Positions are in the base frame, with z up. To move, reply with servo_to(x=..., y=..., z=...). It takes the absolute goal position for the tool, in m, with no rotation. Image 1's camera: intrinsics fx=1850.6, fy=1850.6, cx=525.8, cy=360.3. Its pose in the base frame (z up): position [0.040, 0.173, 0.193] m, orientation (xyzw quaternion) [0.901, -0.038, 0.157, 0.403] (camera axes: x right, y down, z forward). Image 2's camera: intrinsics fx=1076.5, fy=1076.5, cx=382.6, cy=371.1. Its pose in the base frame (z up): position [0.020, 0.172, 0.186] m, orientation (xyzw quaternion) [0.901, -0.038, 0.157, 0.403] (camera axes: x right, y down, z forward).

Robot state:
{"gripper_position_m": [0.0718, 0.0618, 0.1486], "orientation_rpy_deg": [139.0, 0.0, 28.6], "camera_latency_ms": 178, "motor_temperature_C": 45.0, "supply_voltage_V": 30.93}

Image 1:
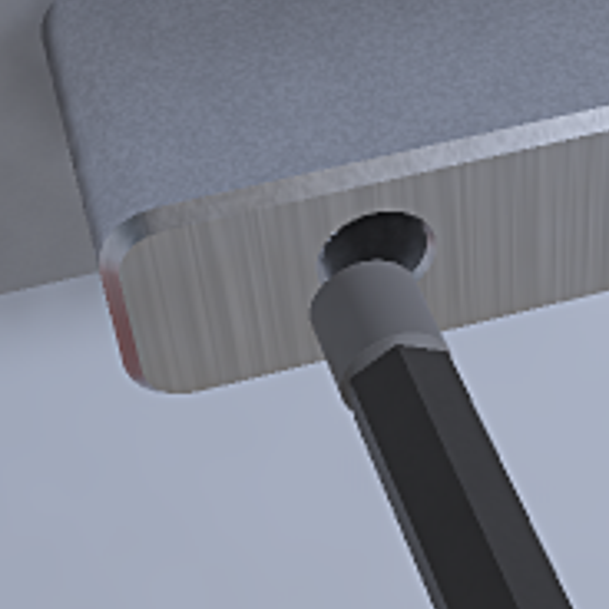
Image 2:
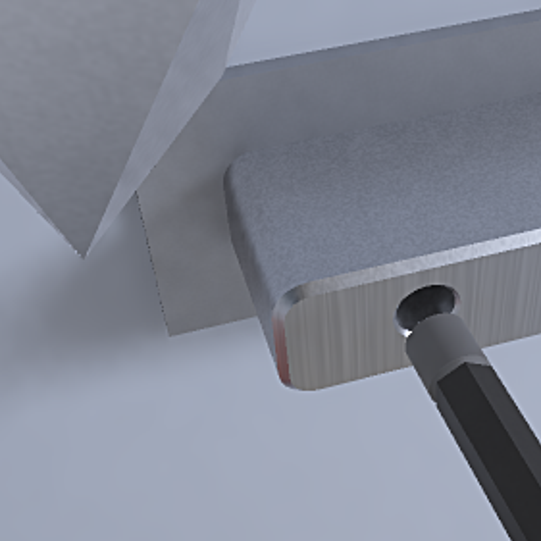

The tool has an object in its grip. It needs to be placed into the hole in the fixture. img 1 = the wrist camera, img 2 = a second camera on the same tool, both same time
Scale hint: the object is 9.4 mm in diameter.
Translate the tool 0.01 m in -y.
servo_to(x=0.0718, y=0.0518, z=0.1486)

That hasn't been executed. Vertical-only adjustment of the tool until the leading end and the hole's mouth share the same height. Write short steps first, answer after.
Now at [0.0718, 0.0618, 0.1486]
Move by [0.0000, 0.0000, -0.0144]
x: 0.0718 + 0.0000 = 0.0718
y: 0.0618 + 0.0000 = 0.0618
z: 0.1486 - 0.0144 = 0.1342
Final answer: servo_to(x=0.0718, y=0.0618, z=0.1342)
